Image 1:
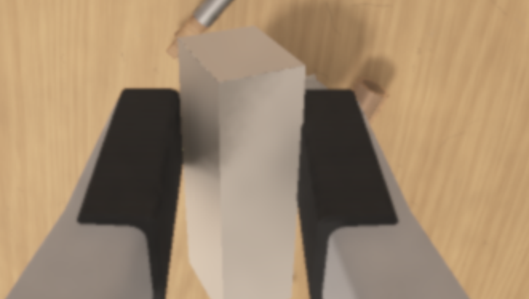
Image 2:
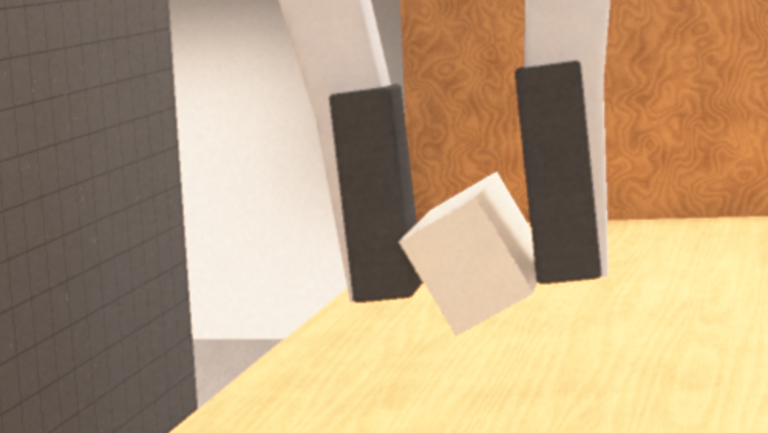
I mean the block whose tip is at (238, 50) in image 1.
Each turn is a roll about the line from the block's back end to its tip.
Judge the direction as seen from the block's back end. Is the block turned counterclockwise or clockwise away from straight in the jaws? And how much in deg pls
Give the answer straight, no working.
clockwise, 24°
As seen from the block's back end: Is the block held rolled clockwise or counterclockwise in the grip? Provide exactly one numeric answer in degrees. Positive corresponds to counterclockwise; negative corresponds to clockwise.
-24
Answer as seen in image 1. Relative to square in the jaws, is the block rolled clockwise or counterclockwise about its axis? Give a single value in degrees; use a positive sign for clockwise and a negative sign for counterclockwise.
-24
